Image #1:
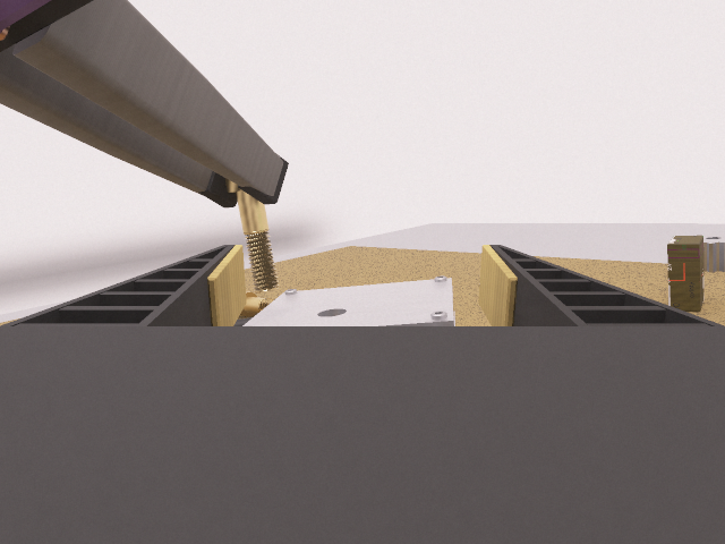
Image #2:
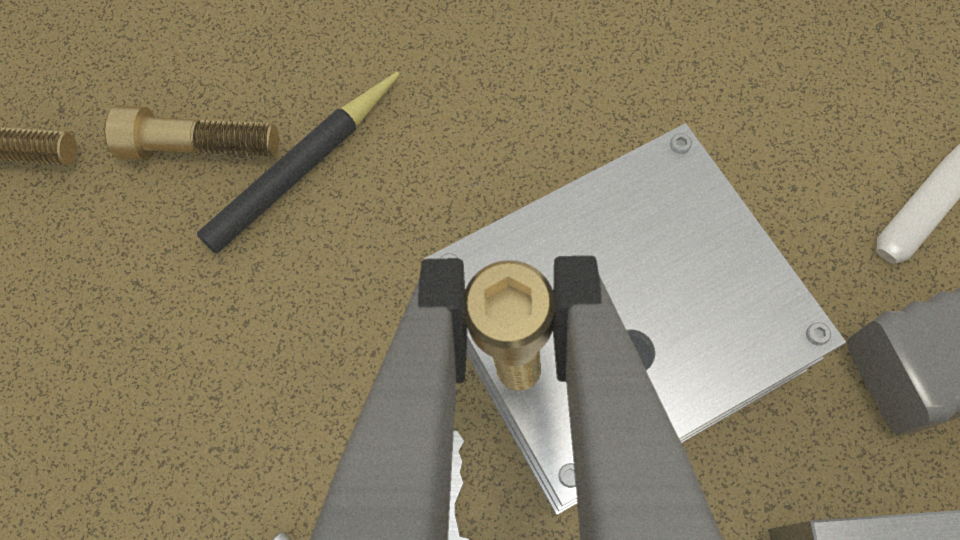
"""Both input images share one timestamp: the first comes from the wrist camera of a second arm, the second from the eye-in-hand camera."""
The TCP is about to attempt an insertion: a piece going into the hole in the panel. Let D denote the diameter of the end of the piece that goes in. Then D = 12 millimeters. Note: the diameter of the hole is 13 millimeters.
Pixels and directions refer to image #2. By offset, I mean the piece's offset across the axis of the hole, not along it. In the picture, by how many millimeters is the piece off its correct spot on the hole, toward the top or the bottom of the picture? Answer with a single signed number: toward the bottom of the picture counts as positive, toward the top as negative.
+7.4 mm
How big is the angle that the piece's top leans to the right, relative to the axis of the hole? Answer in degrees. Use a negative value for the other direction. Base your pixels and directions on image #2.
-2
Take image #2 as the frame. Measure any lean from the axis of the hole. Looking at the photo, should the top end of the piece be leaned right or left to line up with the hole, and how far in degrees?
Right, 2°
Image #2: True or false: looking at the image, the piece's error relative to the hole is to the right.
False
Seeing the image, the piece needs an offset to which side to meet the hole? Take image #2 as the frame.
The right
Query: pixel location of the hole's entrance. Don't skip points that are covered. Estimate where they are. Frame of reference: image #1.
(332, 312)
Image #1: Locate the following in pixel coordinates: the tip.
(266, 289)
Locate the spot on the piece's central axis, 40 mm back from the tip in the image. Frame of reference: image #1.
(251, 203)
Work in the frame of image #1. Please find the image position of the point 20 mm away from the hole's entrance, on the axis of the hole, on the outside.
(326, 268)
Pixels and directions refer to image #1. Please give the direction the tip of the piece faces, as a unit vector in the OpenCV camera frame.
[0.15, 0.98, 0.15]
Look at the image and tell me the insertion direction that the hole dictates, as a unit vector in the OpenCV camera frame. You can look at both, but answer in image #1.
[0.12, 0.98, 0.18]
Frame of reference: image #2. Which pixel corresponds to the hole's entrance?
(631, 351)
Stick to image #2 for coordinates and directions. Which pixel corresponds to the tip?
(518, 369)
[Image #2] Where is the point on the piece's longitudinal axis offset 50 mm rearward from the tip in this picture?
(509, 312)
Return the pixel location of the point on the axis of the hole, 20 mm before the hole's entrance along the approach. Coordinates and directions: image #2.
(642, 331)
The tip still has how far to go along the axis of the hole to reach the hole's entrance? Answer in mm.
11.0 mm
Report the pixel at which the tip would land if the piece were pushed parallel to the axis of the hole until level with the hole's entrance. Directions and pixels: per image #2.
(518, 379)
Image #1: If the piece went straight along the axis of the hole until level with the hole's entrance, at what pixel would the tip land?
(270, 313)
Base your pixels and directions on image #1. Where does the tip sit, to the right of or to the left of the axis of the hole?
left
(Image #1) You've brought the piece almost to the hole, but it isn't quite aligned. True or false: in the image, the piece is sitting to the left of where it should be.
True
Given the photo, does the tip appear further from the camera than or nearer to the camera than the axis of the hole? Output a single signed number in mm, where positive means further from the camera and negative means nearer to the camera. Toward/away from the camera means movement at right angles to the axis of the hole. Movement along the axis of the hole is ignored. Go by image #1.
17.1
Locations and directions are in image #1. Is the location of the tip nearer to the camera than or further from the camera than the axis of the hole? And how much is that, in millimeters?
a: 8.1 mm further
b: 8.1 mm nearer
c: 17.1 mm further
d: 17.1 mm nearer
c
